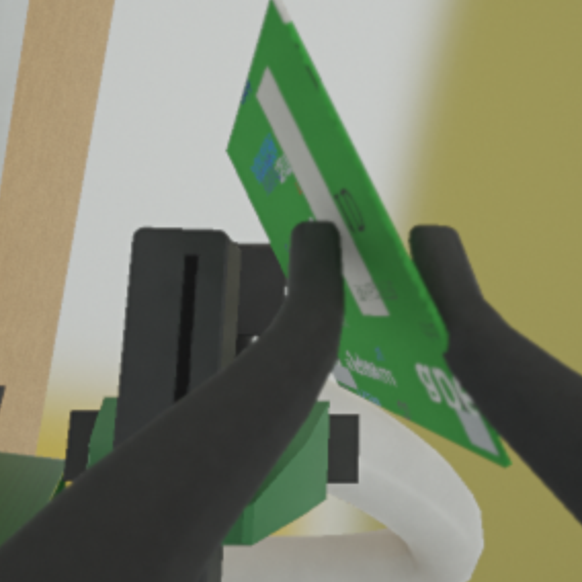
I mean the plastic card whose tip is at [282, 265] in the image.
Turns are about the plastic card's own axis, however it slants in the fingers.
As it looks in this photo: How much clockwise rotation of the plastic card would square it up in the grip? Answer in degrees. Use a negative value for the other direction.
29
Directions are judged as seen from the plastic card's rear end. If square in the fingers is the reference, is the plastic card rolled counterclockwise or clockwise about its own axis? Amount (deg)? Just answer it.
Counterclockwise, 29°
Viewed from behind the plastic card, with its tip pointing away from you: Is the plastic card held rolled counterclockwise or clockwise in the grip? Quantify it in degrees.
Counterclockwise, 29°
